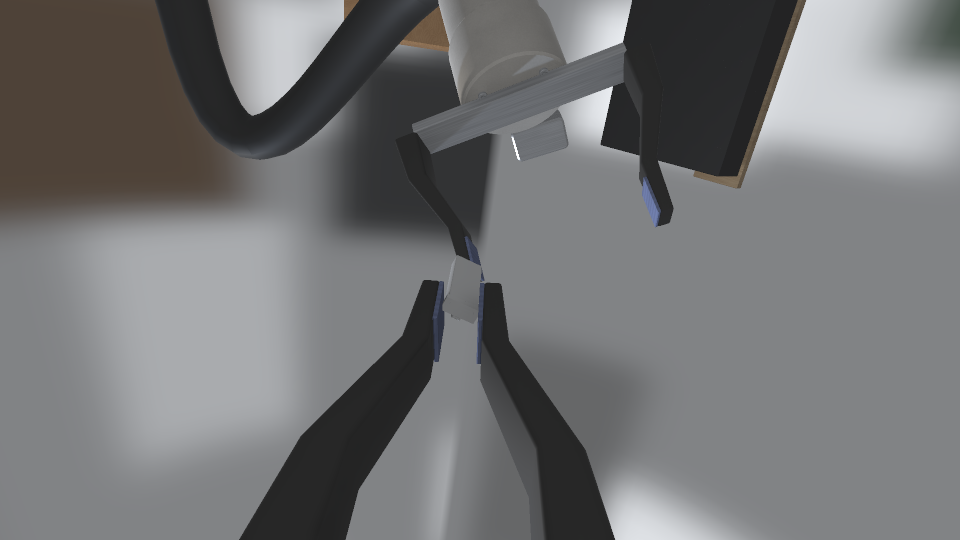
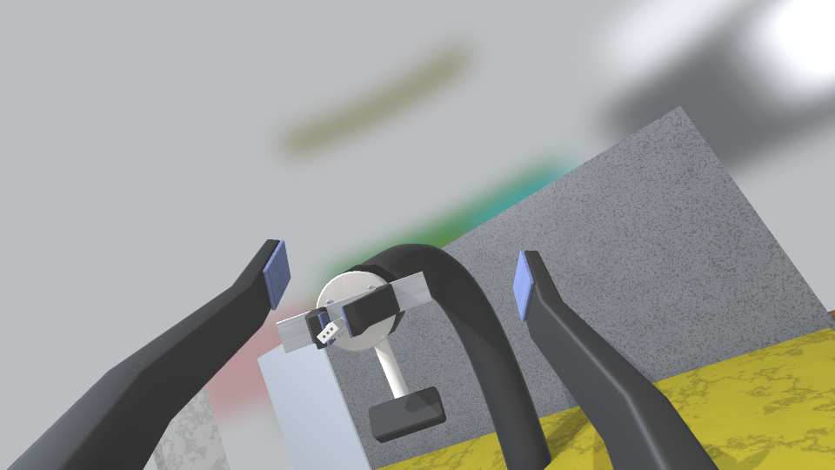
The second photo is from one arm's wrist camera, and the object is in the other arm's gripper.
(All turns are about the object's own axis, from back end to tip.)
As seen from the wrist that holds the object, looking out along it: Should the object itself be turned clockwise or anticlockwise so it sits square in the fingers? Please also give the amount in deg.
anticlockwise, 26°

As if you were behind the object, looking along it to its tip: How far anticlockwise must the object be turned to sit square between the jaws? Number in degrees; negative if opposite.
26

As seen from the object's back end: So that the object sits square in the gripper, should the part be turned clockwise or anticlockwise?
anticlockwise

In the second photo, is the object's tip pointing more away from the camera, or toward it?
toward
